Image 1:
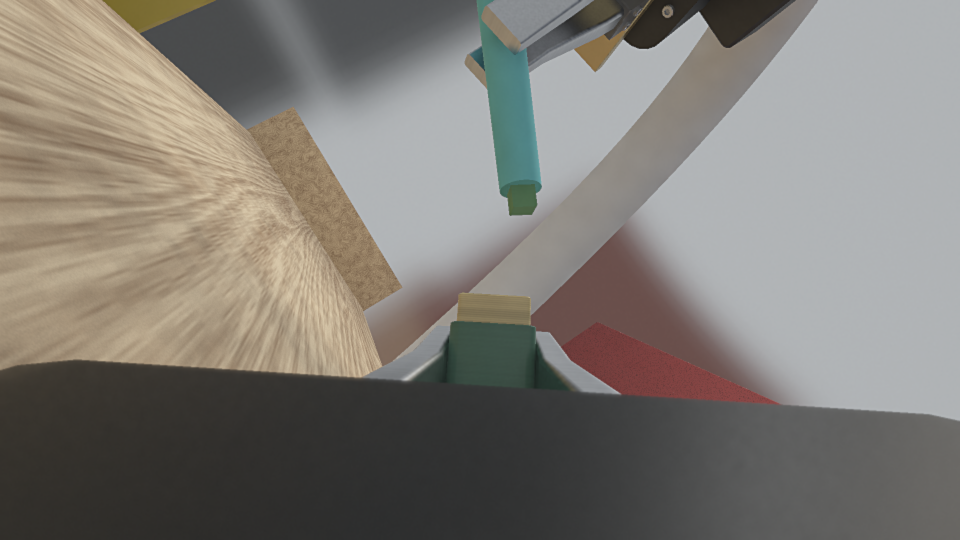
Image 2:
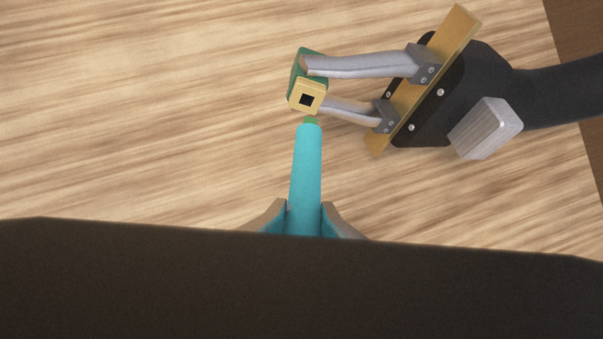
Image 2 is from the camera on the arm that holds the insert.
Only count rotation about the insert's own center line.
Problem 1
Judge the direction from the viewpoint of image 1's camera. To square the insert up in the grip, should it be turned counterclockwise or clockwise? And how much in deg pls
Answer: clockwise, 10°
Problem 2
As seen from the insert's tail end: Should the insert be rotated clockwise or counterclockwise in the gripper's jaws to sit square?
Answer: counterclockwise
